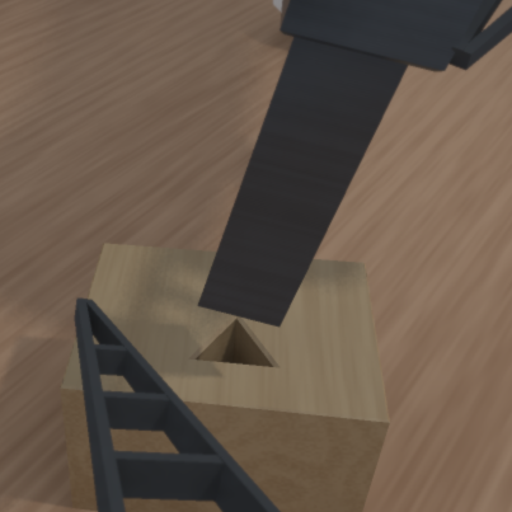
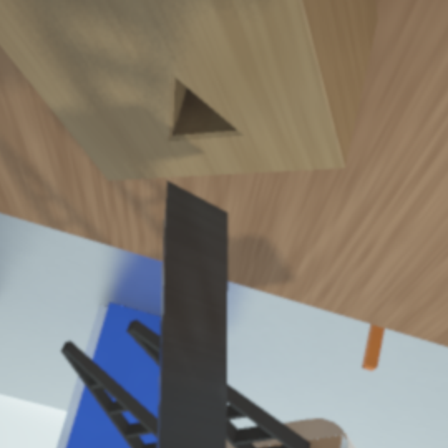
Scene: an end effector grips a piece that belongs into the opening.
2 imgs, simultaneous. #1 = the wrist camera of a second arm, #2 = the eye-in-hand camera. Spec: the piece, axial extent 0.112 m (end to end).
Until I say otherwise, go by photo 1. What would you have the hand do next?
Tilt the piece's rear end 12° left and 5° farther from the camera, pivoting on its tip. Move the piece 8 mm farther from the camera. Then guide it straight in.
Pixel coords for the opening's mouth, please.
[235, 345]
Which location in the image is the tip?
[240, 299]
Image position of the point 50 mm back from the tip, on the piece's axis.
[306, 141]
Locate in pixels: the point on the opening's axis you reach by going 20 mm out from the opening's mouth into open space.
[240, 291]
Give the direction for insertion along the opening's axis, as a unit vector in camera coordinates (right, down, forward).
[0.03, 0.78, 0.63]
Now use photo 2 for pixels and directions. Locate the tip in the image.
[186, 207]
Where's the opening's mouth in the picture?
[194, 118]
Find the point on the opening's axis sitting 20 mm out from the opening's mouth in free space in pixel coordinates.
[177, 178]
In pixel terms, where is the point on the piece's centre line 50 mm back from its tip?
[182, 370]
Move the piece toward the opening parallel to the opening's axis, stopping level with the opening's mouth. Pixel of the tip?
[205, 139]
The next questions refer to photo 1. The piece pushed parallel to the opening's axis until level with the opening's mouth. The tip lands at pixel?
[233, 363]
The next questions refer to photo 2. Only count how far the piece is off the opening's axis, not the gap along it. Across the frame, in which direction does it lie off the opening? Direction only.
right
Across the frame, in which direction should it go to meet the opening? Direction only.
left
